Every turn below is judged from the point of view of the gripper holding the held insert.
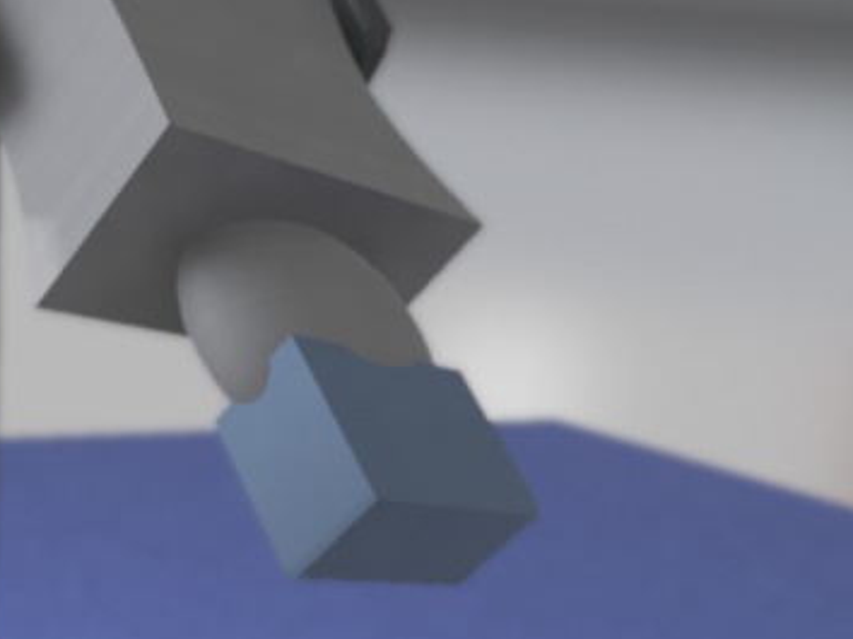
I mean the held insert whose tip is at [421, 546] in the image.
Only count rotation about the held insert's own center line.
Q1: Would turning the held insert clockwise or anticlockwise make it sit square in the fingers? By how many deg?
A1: clockwise, 20 deg
